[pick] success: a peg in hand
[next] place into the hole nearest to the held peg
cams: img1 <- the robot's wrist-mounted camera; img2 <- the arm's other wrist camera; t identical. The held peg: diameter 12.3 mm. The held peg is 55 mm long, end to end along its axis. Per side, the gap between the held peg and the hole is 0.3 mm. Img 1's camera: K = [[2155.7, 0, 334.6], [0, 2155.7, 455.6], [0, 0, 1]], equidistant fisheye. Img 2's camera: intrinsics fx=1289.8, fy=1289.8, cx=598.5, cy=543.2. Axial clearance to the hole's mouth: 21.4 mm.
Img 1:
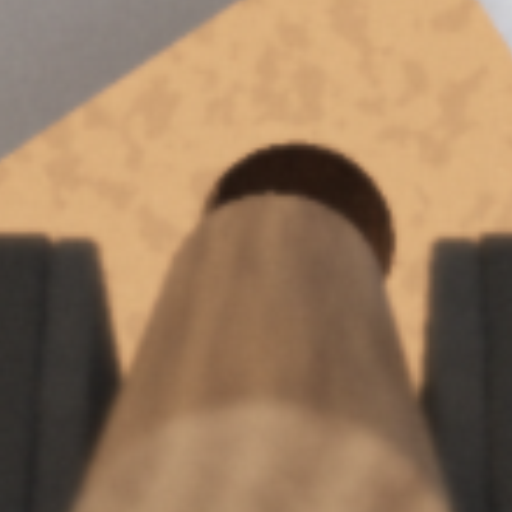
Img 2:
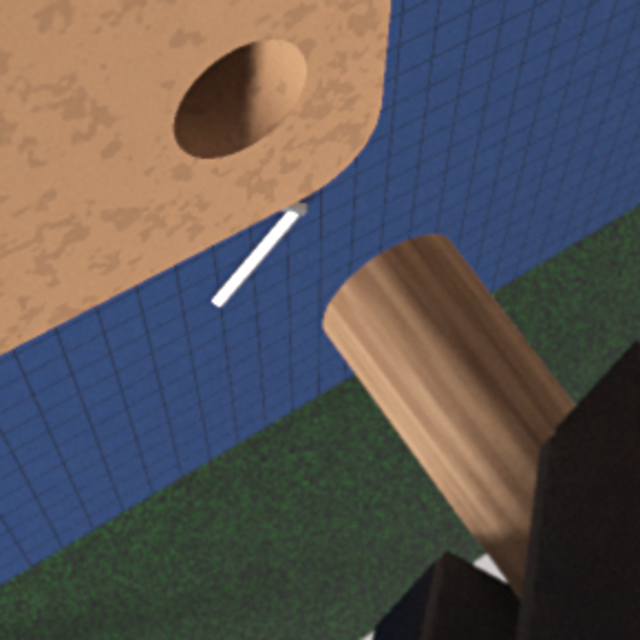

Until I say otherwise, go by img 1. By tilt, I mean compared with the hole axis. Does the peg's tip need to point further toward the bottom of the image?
Yes
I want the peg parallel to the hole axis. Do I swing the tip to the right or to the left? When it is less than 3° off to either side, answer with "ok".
ok
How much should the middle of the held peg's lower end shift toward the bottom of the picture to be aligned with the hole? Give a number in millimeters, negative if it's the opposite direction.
-1.4
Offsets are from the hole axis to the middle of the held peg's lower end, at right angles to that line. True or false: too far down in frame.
True
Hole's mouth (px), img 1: (295, 242)
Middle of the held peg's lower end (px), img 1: (274, 306)
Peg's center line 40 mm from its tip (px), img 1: (266, 483)
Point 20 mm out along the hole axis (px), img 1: (288, 277)
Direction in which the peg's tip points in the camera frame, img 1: [-0.02, -0.23, 0.97]
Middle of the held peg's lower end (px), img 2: (389, 288)
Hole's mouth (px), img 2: (241, 101)
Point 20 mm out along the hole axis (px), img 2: (385, 280)
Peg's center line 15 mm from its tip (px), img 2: (499, 435)
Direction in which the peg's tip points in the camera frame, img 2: [-0.59, -0.79, 0.16]
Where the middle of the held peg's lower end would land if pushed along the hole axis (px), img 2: (233, 93)
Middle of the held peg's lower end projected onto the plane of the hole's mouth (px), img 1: (283, 263)
